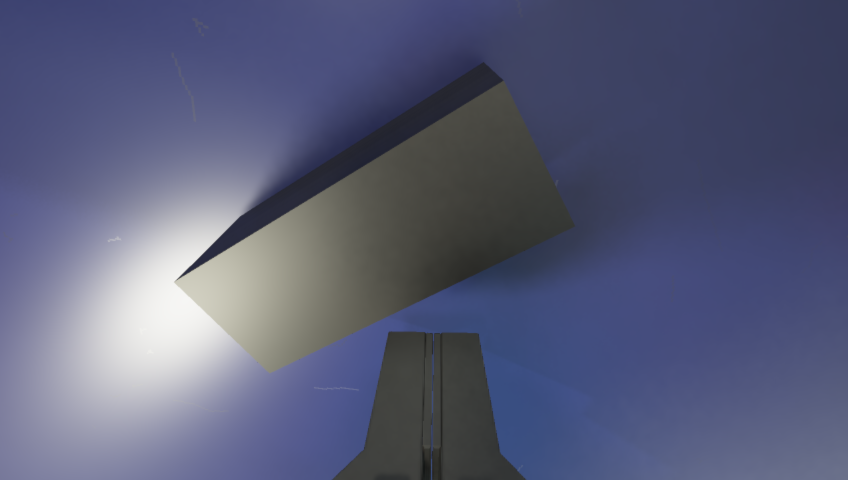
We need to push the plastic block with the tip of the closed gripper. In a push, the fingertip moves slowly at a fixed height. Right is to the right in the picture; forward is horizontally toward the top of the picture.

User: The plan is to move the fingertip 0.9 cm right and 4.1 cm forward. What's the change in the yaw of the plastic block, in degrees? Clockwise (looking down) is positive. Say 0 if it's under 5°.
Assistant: -25
